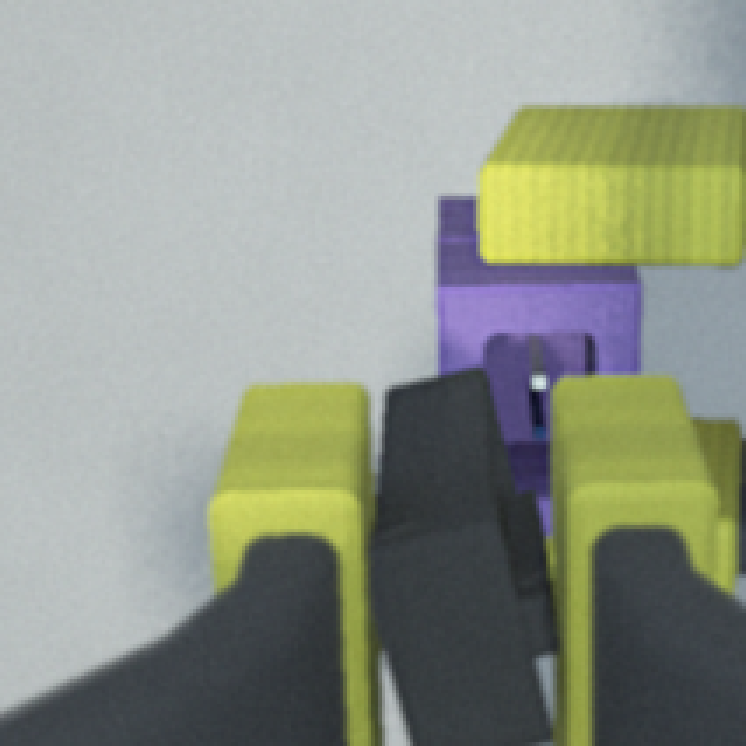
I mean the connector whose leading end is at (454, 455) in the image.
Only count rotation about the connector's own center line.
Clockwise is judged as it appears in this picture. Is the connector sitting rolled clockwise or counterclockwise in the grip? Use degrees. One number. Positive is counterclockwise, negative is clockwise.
12

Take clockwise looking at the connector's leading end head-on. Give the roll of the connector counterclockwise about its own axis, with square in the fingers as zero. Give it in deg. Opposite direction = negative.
-12

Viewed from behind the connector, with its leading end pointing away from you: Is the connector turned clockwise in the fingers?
no

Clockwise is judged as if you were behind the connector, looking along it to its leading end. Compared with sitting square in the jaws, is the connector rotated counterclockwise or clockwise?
counterclockwise
